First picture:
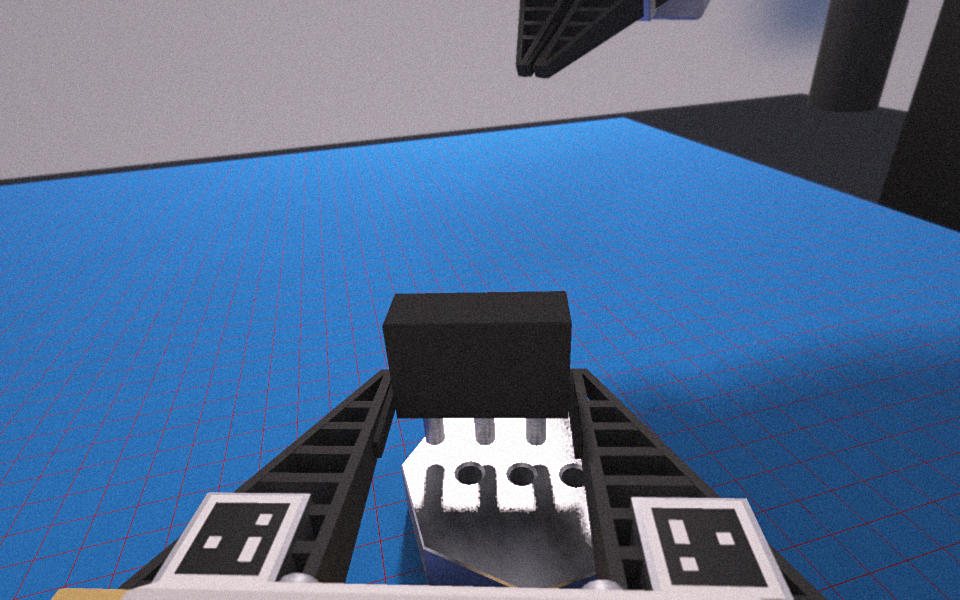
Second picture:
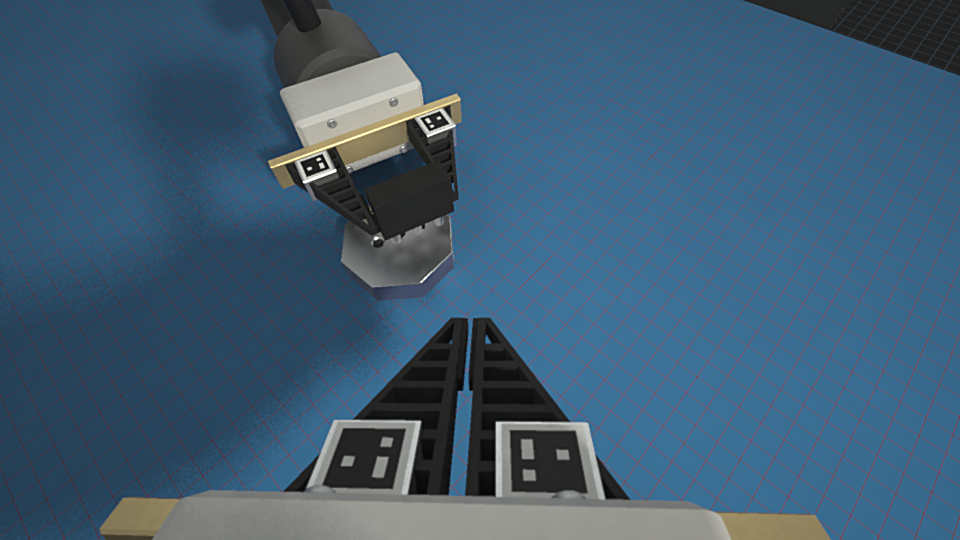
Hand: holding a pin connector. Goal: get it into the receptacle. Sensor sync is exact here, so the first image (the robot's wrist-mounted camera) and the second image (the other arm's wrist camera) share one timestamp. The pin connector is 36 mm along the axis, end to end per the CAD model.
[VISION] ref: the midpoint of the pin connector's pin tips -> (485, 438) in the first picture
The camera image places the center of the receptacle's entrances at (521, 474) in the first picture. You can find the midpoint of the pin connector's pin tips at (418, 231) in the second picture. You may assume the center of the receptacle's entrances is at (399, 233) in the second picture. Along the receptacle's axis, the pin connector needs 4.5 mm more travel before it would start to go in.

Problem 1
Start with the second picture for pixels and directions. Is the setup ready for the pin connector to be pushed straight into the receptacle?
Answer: Not yet. Move the pin connector 10 mm left and 5 mm to the far side. Then guide it straight in.

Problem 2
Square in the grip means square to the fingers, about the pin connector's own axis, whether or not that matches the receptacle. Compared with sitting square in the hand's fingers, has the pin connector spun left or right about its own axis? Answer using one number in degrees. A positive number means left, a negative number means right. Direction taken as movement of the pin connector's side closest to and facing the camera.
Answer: 0

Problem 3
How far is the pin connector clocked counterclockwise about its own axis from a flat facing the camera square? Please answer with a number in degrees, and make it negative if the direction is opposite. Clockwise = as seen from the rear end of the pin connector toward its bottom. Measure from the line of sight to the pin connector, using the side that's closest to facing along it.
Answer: 14
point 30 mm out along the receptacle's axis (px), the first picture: (520, 368)
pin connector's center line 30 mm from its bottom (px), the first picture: (479, 332)
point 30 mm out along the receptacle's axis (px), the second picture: (389, 195)
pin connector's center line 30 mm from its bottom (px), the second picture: (409, 192)
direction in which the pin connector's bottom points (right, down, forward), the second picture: [0.03, 0.54, 0.84]
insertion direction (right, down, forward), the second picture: [0.03, 0.54, 0.84]
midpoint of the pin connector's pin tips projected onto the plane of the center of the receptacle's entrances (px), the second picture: (419, 236)
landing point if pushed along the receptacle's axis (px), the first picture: (486, 452)
